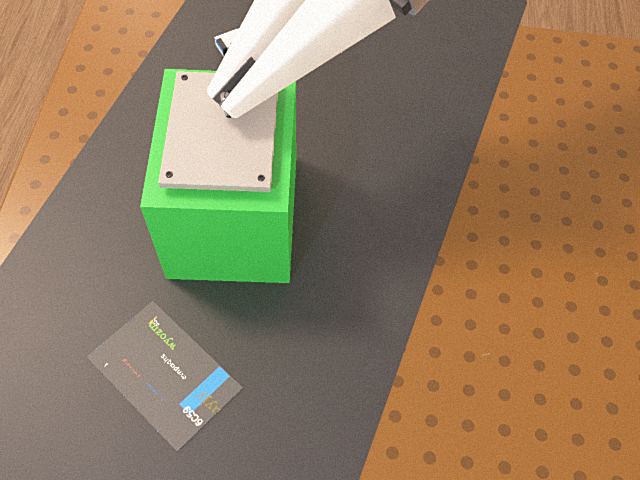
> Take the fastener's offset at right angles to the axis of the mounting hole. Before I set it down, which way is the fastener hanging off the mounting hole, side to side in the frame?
Left
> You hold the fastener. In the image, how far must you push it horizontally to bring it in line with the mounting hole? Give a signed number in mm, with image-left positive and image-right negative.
-1 mm
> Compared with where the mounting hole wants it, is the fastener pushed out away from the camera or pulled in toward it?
Pulled in
